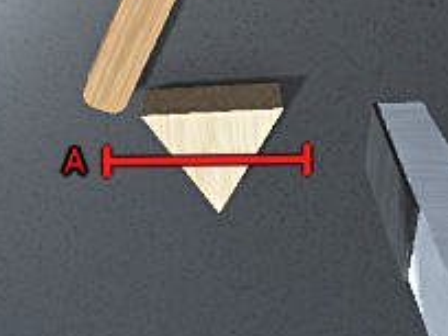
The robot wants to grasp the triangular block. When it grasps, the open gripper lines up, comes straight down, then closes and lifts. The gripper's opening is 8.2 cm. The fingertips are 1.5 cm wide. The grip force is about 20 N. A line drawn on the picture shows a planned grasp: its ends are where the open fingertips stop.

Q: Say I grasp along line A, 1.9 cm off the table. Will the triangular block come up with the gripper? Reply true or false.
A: false
